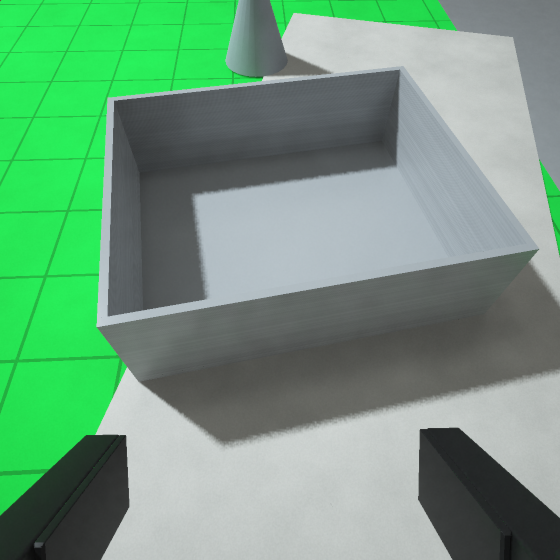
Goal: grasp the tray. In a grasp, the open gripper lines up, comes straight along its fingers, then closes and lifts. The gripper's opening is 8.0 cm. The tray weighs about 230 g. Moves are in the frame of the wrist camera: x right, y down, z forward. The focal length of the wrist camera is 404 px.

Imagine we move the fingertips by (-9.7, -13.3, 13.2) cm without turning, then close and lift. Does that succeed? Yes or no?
Yes

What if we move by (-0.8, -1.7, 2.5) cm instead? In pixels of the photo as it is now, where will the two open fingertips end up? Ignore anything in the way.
(131, 385) and (369, 381)

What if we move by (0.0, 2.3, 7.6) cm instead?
(189, 442) and (362, 438)

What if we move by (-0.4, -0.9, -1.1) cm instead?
(93, 455) and (416, 448)

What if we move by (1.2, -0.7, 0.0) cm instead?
(172, 443) and (462, 437)

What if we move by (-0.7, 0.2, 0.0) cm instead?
(103, 476) and (393, 470)

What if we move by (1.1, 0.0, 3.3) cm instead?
(192, 427) and (416, 422)

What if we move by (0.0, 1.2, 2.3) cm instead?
(154, 474) and (395, 469)
